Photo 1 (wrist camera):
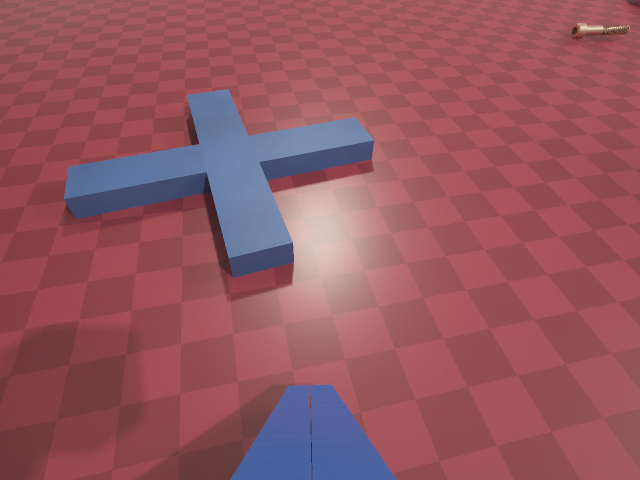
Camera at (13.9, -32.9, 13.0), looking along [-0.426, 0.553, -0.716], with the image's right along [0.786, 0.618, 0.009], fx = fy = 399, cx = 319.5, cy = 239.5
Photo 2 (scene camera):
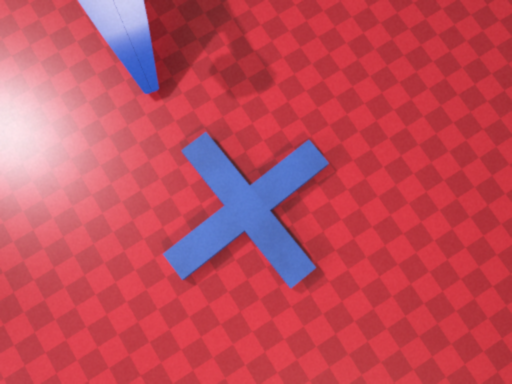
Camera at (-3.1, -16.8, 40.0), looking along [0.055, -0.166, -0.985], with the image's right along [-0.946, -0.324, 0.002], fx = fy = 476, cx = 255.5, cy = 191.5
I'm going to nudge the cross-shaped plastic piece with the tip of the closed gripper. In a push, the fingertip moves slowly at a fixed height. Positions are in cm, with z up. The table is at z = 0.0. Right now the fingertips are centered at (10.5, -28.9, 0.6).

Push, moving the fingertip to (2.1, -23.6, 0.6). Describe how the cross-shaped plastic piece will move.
It slides along with almost no turn.

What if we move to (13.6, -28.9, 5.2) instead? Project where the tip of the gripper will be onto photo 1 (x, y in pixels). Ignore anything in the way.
(429, 397)

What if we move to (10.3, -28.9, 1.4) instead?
(303, 381)

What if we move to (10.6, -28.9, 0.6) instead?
(310, 398)

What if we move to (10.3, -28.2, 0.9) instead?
(318, 372)

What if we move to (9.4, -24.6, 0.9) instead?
(358, 286)
